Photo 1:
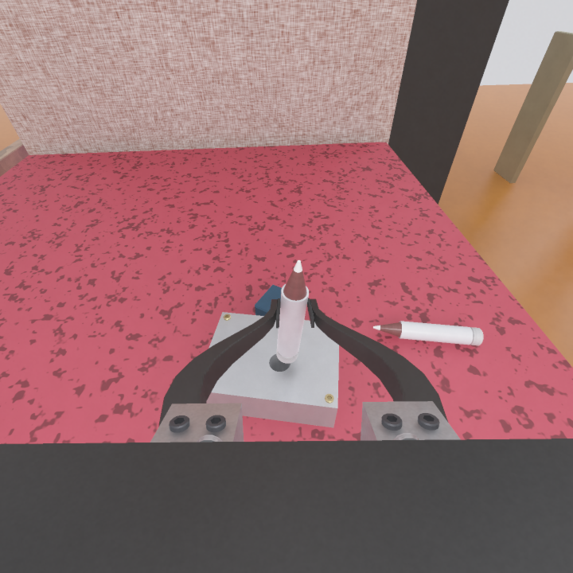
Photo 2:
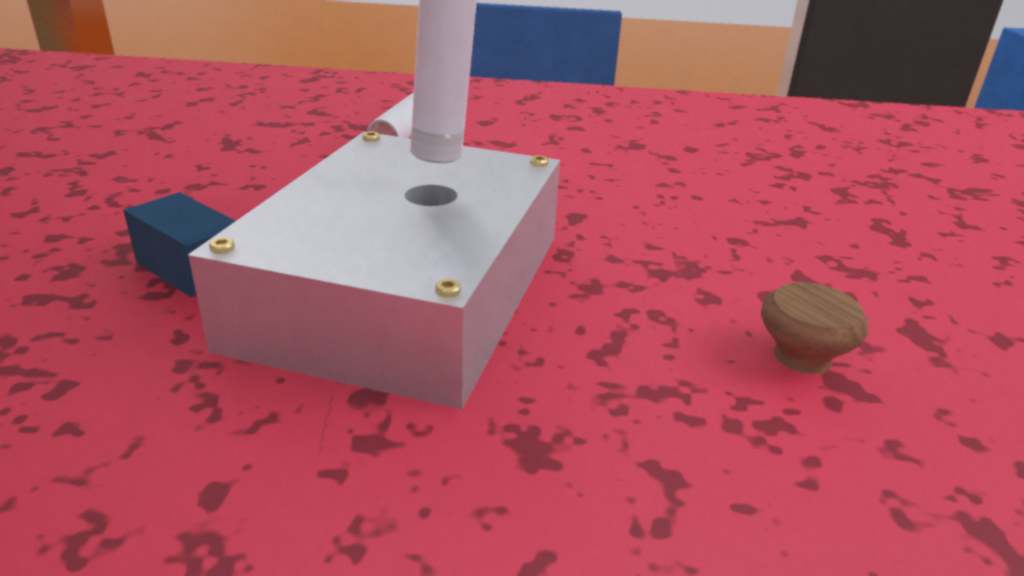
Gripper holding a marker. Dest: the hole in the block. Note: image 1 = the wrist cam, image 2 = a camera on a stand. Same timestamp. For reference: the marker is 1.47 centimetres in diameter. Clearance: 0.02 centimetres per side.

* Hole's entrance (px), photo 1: (279, 362)
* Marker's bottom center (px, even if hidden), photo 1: (287, 354)
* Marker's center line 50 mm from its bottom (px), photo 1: (293, 308)
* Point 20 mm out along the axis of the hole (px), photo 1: (279, 345)
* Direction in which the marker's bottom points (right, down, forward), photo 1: [-0.06, 0.68, 0.73]
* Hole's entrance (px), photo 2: (431, 195)
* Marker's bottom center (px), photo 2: (435, 156)
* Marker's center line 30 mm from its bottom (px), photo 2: (444, 47)
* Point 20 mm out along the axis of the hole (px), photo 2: (430, 127)
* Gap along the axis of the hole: 9.8 mm
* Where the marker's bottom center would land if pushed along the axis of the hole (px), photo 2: (436, 188)
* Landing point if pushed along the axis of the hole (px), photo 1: (287, 362)
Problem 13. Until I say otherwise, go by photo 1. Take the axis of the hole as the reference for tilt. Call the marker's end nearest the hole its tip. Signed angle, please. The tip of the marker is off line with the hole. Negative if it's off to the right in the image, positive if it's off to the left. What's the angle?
4.2°
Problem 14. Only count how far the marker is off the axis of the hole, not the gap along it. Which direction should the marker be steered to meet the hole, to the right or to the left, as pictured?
It should be steered to the left.
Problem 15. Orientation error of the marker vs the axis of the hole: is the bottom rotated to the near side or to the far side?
Far side
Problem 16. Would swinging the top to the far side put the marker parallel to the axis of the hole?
Yes
